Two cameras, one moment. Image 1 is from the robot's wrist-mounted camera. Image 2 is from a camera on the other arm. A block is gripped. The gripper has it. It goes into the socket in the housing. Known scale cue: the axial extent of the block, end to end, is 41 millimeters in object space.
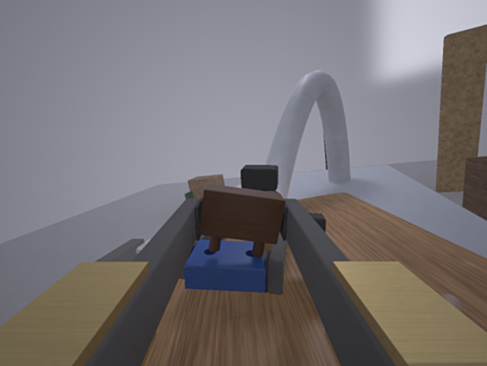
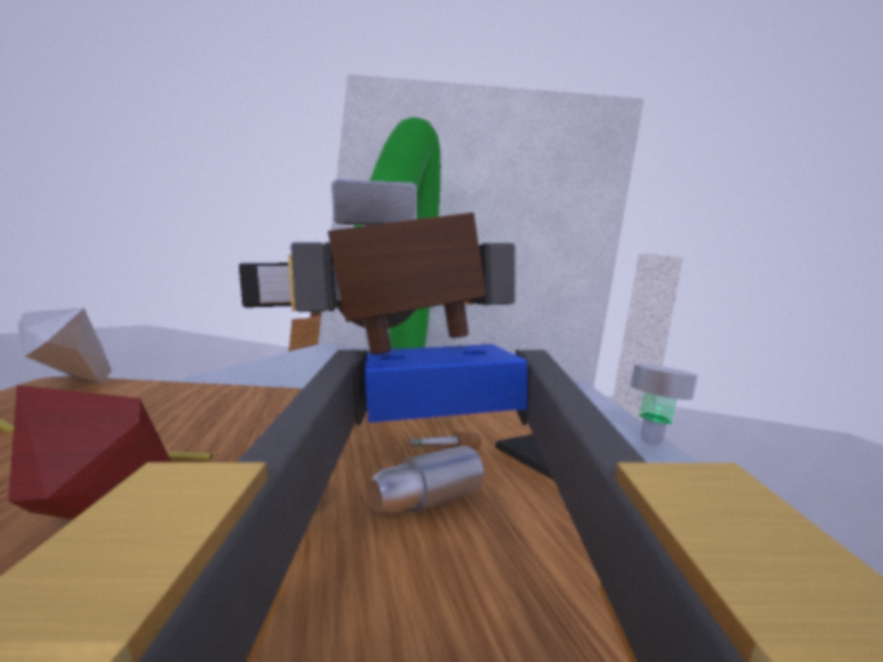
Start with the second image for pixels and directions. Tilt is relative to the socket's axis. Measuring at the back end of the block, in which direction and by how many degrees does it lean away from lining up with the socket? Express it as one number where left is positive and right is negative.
+8°
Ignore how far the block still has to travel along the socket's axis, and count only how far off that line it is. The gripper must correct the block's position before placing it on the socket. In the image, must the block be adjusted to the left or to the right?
To the right
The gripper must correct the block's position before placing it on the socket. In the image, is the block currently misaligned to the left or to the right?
To the left
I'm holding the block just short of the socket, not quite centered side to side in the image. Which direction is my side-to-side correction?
Rightward.
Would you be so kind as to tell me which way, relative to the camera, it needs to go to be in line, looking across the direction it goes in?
Toward the camera
